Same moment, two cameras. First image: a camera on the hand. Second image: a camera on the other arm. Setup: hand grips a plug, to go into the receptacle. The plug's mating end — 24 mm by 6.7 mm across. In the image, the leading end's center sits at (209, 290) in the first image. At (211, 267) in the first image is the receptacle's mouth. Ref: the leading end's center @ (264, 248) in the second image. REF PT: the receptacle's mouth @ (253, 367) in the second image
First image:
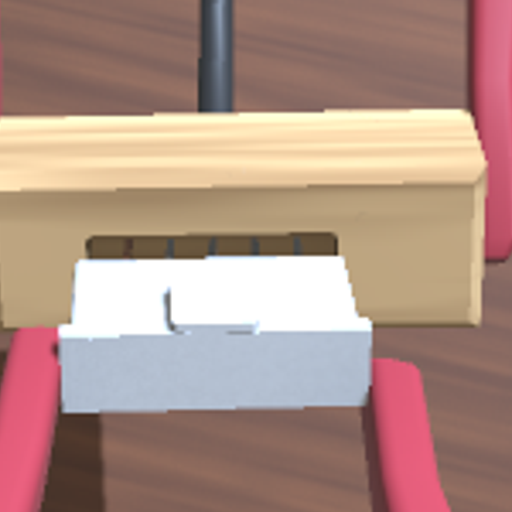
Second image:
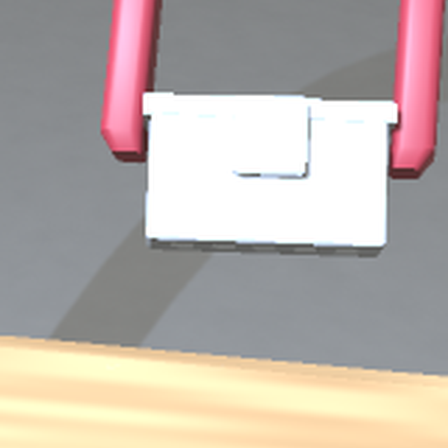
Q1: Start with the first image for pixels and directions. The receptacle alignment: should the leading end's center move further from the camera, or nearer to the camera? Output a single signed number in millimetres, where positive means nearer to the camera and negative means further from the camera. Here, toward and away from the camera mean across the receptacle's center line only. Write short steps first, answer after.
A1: The first image: leading end at (209, 290), receptacle at (211, 267)
The second image: leading end at (264, 248), receptacle at (253, 367)
Let g be the gap along the axis, d the offset away from the first image's camera, and s the offset to the right in the first image
s ≈ -0.2 mm
In the first image it looks 2.1 mm out along the axis: 0.44 g + 0.9 d = 2.1
In the second image it looks 12.2 mm out along the axis: 1.0 g - 0.1 d = 12.2
Solving: g = 11.9 mm, d = -3.5 mm
Final answer: -3.5

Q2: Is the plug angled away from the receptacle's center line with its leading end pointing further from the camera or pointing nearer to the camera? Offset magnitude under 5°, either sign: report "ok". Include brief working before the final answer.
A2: If it were straight, the plug would be seen about 27° from end-on
It's seen about 27° from end-on
Its rear end leans 27 - 27 = 0°
Final answer: ok

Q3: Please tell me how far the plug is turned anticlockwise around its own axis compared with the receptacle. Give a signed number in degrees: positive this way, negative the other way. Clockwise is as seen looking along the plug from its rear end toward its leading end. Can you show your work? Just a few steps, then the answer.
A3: Across its leading end, its midline runs from (75, 293) to (342, 287)
Matched to the receptacle, that would run from (75, 295) to (342, 285)
So it's rolled about 1° clockwise
Final answer: -1

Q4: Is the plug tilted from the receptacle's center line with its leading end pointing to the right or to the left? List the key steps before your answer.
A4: Leading end at (209, 290)
10 mm back along its center line: (213, 344)
If it were straight, that would be at (206, 343)
The difference has a component of 6.7 px to the right
At about 11.8 px/mm, that's 6.7 / 11.8 = 0.6 mm
Its rear end leans asin(0.6 / 10) = 3° that way, so its leading end points to the left
Final answer: left

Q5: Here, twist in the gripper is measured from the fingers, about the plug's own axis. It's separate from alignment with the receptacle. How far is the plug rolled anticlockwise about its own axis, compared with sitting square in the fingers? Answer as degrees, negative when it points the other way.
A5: 6
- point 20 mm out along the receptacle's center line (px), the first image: (207, 368)
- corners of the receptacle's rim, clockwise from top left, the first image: (84, 236), (337, 232), (337, 297), (88, 301)
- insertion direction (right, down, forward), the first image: [0.04, -0.42, 0.91]
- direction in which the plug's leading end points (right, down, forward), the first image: [-0.02, -0.42, 0.91]
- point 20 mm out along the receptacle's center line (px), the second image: (269, 177)
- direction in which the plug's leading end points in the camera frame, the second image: [-0.03, 0.99, -0.13]
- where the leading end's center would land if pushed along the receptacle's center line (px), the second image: (254, 364)
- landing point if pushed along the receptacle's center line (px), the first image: (211, 234)
